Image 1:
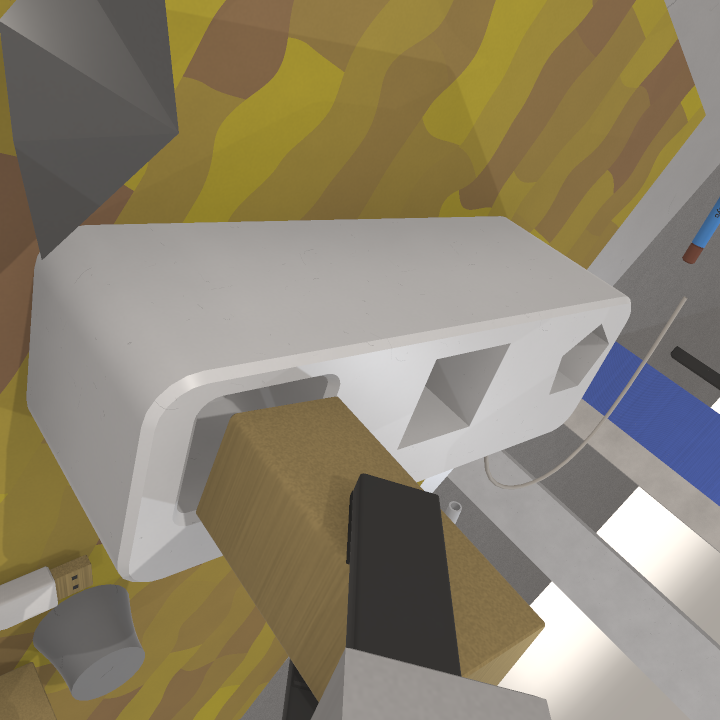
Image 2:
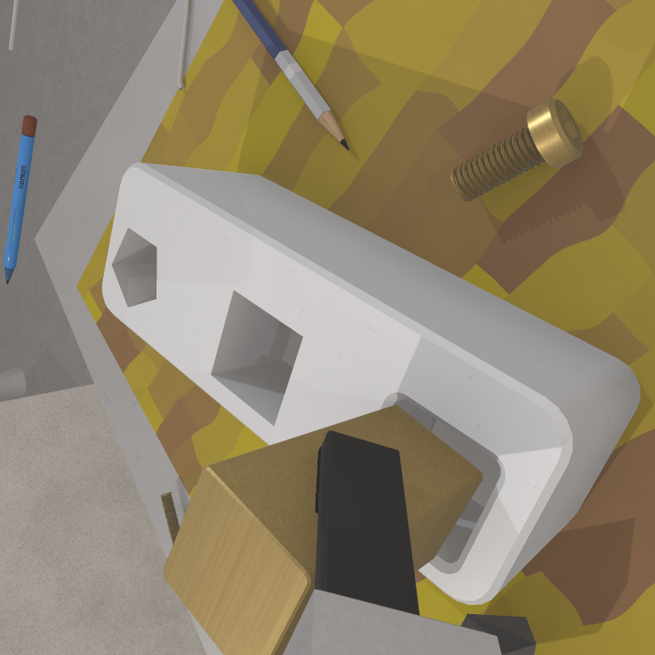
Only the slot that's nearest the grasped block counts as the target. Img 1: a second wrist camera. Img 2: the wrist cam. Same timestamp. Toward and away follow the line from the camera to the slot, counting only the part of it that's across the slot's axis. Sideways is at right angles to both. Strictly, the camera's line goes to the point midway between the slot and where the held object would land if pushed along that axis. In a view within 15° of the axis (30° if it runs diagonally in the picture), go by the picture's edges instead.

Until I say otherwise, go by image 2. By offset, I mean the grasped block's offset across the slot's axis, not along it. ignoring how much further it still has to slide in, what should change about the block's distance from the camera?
make it closer
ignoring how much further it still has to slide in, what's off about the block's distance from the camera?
it's too far
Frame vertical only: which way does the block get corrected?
Toward the bottom
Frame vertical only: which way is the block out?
Toward the top
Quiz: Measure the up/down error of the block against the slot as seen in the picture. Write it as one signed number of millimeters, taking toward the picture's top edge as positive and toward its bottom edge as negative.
+1.2 mm
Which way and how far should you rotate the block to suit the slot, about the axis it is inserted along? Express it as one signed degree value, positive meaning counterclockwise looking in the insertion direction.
+4.3°
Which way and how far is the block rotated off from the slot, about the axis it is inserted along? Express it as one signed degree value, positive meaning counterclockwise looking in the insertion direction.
-4.3°
